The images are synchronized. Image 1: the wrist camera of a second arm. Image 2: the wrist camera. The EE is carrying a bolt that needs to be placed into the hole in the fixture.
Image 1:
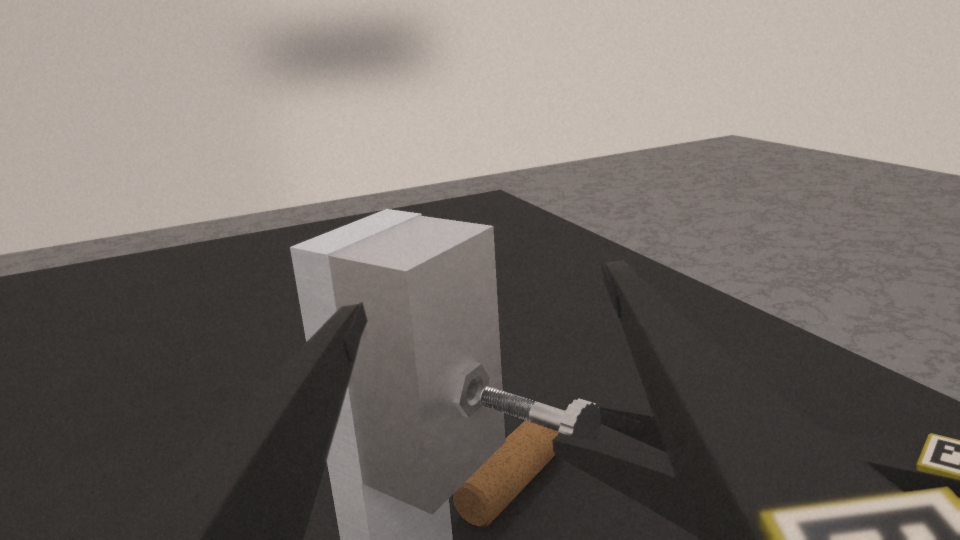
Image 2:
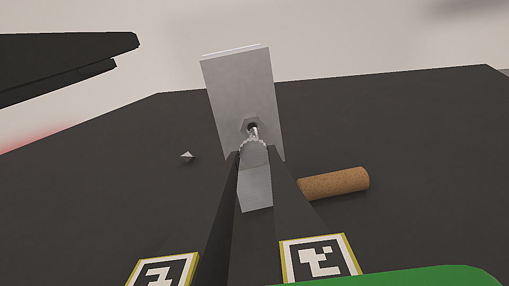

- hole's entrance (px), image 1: [475, 390]
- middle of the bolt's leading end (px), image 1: [485, 395]
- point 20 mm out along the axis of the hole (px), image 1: [518, 403]
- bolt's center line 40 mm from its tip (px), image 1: [571, 424]
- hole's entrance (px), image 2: [252, 128]
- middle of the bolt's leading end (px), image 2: [254, 131]
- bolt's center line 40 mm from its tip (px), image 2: [253, 150]
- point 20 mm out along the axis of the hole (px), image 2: [255, 136]
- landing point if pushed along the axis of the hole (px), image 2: [253, 129]
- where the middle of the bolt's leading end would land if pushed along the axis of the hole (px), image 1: [476, 392]

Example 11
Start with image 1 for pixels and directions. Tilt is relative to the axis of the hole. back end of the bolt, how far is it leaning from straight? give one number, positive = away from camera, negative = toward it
-8°

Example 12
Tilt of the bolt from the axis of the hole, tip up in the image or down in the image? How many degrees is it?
up, 1°

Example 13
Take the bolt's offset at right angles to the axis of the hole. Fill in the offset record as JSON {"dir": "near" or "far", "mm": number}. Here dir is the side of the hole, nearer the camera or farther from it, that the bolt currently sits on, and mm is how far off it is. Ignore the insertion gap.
{"dir": "far", "mm": 1.5}

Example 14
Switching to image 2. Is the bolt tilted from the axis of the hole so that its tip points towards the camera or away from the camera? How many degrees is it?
away, 5°

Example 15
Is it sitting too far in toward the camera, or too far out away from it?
Too far out away from it
